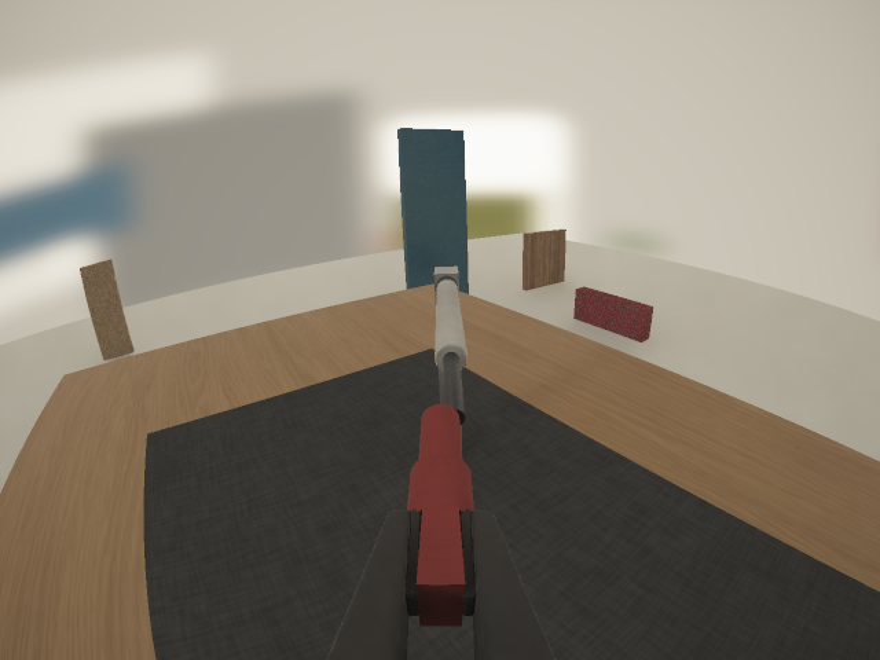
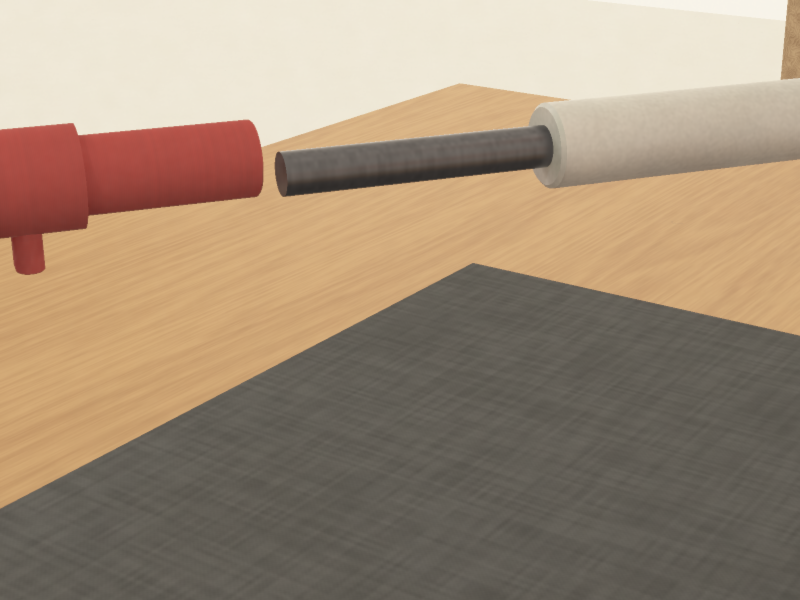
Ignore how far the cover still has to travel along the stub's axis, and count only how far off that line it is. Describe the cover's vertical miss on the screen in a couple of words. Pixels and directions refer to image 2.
Too far up
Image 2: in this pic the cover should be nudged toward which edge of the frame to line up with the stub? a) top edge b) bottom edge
b
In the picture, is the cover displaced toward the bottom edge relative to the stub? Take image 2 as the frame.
No
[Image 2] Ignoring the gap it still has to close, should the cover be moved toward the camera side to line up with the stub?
Yes
